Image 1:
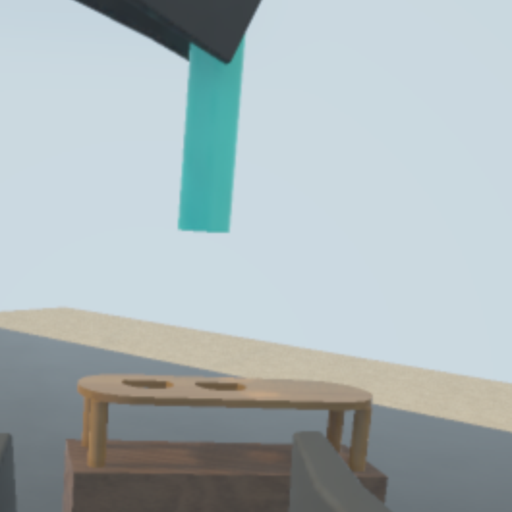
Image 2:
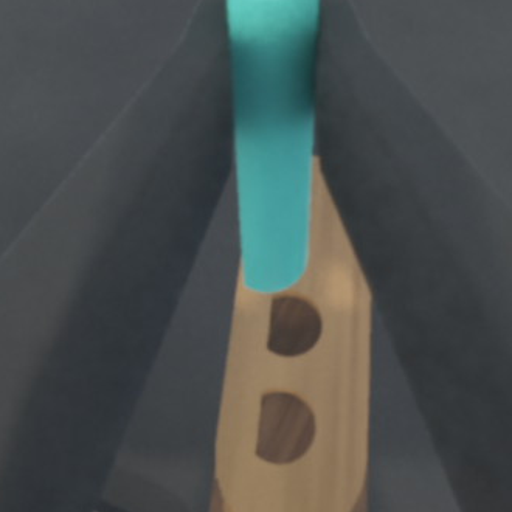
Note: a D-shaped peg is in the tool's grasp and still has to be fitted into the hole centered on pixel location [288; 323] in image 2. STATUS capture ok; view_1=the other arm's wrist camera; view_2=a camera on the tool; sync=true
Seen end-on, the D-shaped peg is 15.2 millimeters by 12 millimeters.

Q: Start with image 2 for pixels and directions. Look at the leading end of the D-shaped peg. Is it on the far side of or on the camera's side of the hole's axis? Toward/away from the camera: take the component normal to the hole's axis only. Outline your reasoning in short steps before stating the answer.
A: Image 2: leading end at (267, 254), hole at (288, 323)
Image 1: leading end at (203, 231), hole at (220, 385)
Let g be the gap along the axis, d the offset away from image 2's camera, and s the offset to the right in image 2
s ≈ -4.4 mm
In image 2 it looks 11.9 mm out along the axis: 0.42 g + 0.91 d + 0.02 s = 11.9
In image 1 it looks 44.3 mm out along the axis: 0.98 g + 0.07 d - 0.18 s = 44.3
Solving: g = 44.9 mm, d = -7.6 mm
So: Camera's side
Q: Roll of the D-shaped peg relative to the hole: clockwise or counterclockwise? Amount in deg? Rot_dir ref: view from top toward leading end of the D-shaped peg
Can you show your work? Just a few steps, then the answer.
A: Across its leading end, its midline runs from (235, 254) to (299, 254)
Matched to the hole, that would run from (236, 251) to (298, 257)
So it's rolled about 6° counterclockwise
So: 6° counterclockwise
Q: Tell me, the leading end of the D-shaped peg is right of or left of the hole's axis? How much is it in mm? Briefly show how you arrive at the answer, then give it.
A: Leading end at (267, 254), hole at (288, 323)
Gap along the axis ≈ 44.8 mm
Pushed straight in, it lands at (269, 356)
Its miss has a component of 19.6 px left
Scale that way ≈ 4.44 px/mm
Offset = 19.6 / 4.44 = 4.4 mm
So: 4.4 mm left
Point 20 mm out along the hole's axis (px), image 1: (226, 319)
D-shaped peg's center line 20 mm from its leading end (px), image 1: (208, 160)
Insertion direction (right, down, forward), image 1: [-0.06, 0.97, 0.21]
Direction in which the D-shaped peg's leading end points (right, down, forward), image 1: [-0.06, 0.97, 0.21]
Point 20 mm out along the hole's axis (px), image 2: (289, 280)
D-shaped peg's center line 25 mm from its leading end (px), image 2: (266, 179)
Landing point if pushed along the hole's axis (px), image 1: (192, 382)
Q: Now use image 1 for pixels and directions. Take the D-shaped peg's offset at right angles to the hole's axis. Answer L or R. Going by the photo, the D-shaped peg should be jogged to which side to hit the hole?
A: R
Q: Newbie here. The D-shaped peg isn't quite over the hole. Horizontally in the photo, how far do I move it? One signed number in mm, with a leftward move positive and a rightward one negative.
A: -8.6 mm
